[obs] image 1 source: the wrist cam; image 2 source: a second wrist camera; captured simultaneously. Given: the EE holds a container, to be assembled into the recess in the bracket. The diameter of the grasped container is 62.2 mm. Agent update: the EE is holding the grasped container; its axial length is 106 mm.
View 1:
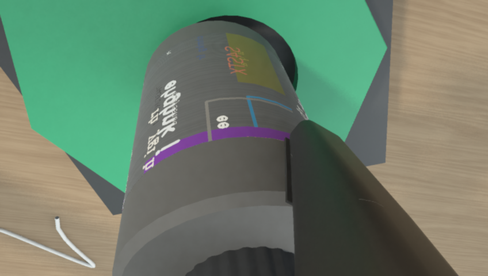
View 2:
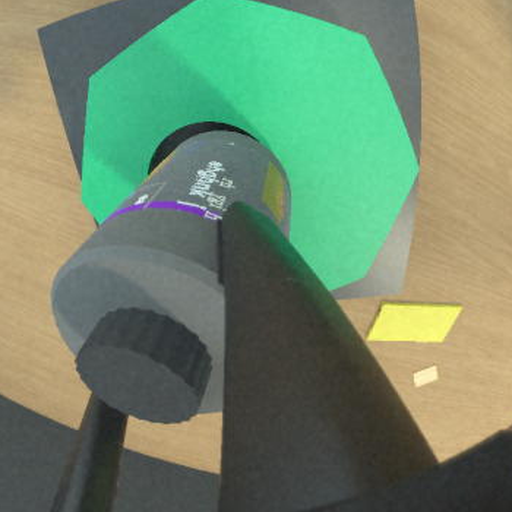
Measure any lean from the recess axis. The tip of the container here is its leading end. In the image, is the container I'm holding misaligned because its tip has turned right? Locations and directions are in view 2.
Yes
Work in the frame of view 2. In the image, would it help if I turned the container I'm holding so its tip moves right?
No
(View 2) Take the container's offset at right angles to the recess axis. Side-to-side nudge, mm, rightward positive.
-6.8 mm
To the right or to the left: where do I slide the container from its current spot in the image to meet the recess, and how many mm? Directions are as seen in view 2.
To the left, 6.8 mm
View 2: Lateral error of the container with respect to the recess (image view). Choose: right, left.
Right
